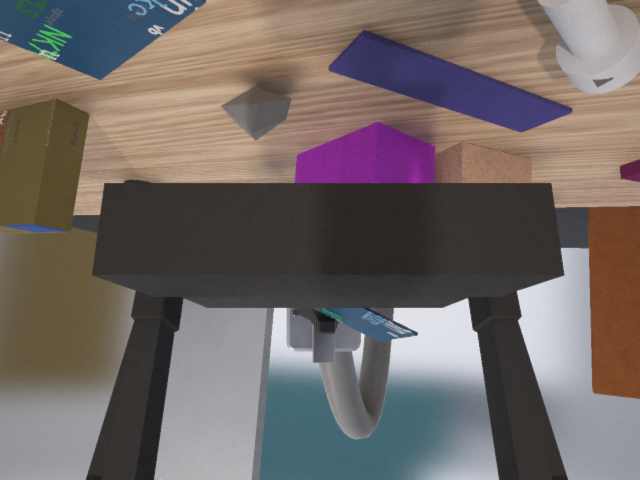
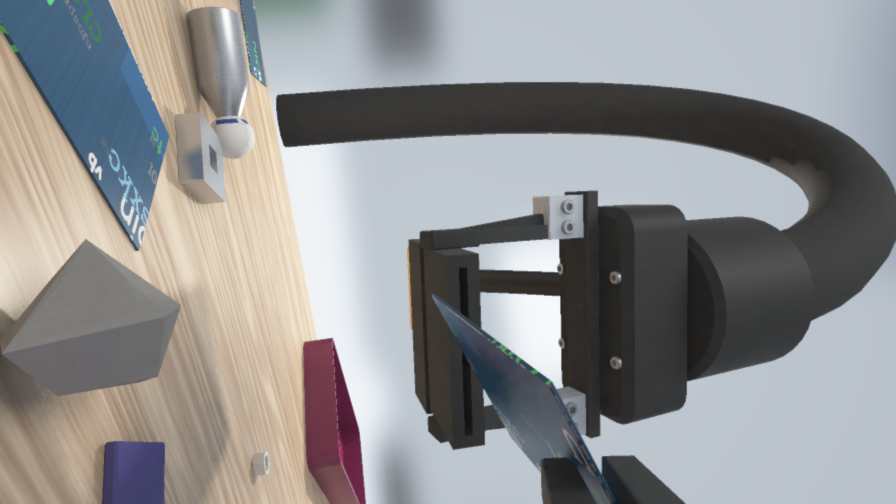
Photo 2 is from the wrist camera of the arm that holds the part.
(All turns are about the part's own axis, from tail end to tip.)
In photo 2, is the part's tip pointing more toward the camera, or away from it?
away

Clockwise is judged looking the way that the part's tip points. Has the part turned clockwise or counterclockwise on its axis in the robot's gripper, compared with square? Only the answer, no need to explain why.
counterclockwise

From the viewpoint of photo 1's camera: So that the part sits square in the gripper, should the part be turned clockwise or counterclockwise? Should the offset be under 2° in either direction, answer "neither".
counterclockwise

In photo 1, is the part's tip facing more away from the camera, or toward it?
toward
